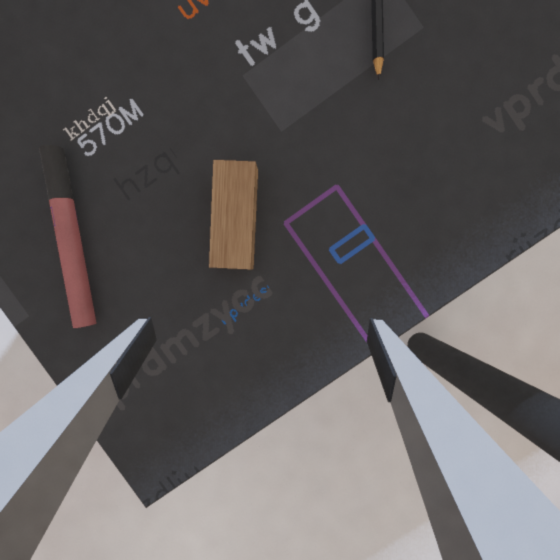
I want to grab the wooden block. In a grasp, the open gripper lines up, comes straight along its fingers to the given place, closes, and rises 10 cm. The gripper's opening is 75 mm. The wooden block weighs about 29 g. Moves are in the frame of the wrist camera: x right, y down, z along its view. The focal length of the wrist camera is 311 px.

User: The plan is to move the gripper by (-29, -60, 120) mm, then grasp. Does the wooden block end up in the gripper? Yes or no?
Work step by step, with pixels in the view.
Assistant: Open fingertips: (180, 222) and (282, 222)
Their height above the table: 20 mm
Way in: clear.
The fingers overlap it by 3 mm from their tips.
Width at the pads: 30 mm
Once gripped, the pads press on it about 5° from head-on.
Weight: about 29 g
Center of mass: (234, 217)
The pads can hold that.
Answer: Yes

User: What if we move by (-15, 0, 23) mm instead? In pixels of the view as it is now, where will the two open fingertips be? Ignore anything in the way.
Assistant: (140, 320) and (317, 320)

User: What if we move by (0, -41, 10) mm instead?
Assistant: (164, 219) and (360, 218)

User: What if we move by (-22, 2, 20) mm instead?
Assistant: (121, 325) and (301, 326)

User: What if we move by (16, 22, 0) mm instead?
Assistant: (199, 391) and (414, 393)
